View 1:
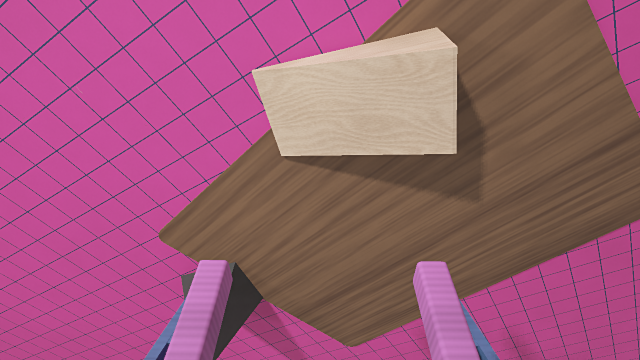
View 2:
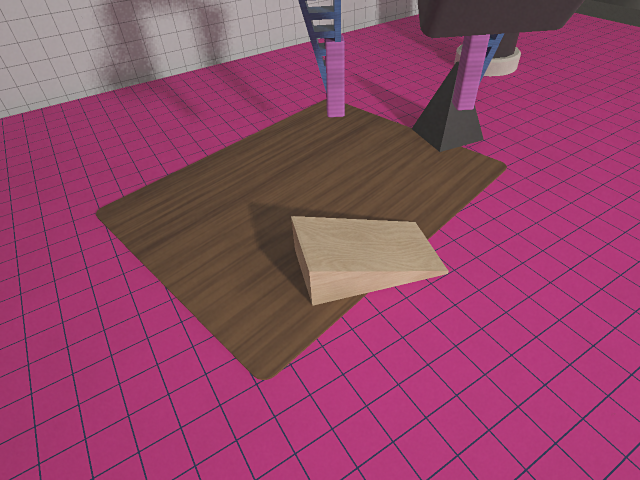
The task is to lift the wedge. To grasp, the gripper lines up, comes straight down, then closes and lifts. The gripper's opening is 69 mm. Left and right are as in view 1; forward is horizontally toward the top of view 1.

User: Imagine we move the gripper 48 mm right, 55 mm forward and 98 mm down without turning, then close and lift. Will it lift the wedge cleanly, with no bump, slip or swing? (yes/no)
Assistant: no
